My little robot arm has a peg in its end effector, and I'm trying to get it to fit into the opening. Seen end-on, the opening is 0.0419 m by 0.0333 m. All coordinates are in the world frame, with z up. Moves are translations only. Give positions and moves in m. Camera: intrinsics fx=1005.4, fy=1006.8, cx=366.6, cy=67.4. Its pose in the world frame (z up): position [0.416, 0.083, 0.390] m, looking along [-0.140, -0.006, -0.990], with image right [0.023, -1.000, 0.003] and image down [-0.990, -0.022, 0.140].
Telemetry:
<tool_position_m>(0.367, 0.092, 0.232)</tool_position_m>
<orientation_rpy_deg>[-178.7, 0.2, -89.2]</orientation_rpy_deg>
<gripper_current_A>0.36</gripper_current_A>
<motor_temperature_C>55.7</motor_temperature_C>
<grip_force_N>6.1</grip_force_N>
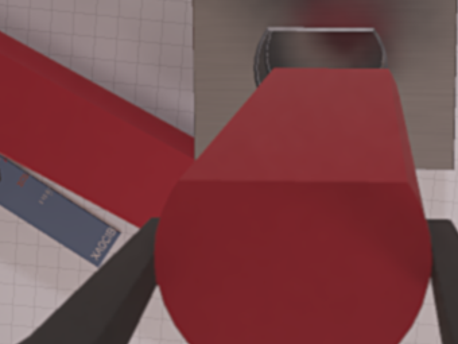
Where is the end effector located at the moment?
(0.367, 0.092, 0.232)
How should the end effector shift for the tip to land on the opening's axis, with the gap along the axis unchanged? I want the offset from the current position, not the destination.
(0.005, 0.005, 0.000)
